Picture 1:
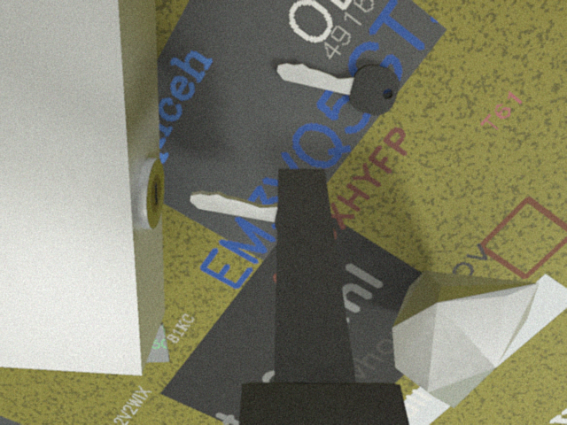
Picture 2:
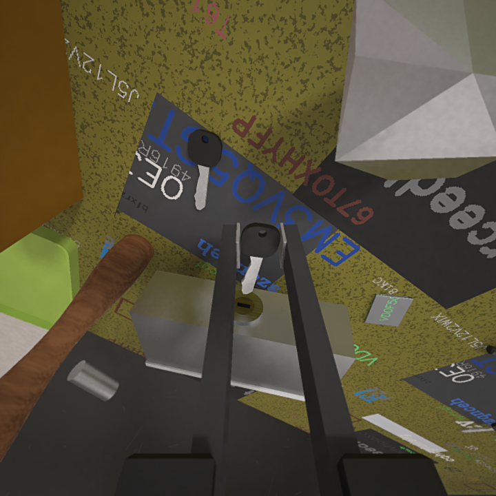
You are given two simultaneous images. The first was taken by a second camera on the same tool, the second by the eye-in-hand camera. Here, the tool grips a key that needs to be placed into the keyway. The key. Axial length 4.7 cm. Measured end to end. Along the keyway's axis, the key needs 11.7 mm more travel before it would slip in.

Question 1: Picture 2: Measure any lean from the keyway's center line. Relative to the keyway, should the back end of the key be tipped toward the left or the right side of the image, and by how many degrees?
Toward the left side, 6.5 degrees

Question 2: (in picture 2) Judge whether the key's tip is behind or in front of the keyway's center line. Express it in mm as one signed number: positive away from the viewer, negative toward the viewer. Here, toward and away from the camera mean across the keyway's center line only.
0

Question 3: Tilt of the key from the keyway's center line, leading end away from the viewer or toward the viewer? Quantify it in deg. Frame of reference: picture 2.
away, 0.4 deg

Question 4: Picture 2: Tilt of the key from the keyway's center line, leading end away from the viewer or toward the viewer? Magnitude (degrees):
away, 0.4 deg

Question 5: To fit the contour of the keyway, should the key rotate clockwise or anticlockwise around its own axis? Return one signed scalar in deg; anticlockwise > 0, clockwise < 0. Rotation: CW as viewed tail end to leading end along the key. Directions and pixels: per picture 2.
-10.1
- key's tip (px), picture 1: (191, 196)
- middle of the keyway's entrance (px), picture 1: (156, 194)
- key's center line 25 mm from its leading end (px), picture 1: (264, 209)
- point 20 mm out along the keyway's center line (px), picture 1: (216, 198)
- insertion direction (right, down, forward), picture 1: [-1.00, -0.08, -0.04]
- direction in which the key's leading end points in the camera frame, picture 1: [-0.98, -0.18, -0.09]
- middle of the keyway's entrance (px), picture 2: (243, 305)
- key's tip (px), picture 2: (245, 292)
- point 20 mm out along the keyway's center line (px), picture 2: (246, 282)
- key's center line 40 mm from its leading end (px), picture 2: (260, 237)
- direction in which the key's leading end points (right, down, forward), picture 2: [-0.19, 0.75, 0.63]
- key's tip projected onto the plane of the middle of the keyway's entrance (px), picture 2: (243, 305)
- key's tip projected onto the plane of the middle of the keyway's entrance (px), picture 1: (156, 194)

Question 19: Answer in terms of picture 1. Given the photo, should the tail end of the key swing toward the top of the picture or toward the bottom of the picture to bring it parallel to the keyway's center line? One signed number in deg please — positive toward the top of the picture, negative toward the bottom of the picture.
5.8

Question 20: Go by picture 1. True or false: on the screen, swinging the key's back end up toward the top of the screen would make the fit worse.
False
